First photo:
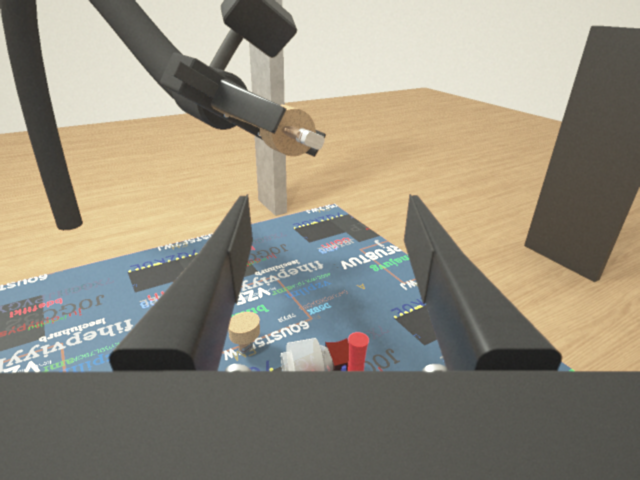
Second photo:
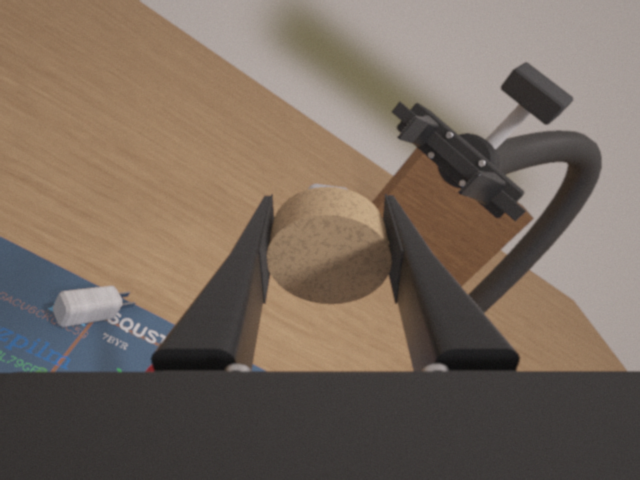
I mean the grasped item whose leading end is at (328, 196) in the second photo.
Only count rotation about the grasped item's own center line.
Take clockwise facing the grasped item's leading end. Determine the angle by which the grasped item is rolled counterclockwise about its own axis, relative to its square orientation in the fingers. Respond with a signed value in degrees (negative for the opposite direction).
7.8
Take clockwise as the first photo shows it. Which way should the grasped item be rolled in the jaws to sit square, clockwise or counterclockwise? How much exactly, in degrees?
Clockwise, 7.8 degrees
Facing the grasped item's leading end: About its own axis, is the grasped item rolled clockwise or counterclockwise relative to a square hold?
Counterclockwise
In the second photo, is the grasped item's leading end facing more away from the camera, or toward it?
Away
